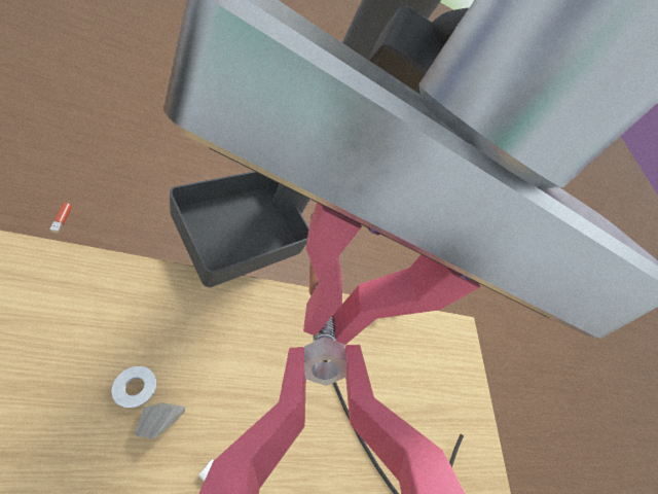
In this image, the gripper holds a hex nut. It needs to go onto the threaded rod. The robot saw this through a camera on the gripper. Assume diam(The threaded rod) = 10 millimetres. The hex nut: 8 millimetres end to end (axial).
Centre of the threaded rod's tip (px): [324, 343]
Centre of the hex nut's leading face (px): [324, 352]
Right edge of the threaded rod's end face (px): [335, 342]
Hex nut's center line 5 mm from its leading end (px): [325, 362]
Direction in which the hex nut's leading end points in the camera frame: [-0.04, -0.49, 0.87]
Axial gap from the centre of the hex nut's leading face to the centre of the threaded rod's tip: 5 mm
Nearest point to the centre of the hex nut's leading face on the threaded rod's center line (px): [324, 353]
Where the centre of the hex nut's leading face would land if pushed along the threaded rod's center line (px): [324, 343]
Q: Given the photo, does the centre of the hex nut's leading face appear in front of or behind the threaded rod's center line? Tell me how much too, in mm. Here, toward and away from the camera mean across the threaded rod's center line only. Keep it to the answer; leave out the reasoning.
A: 0 mm
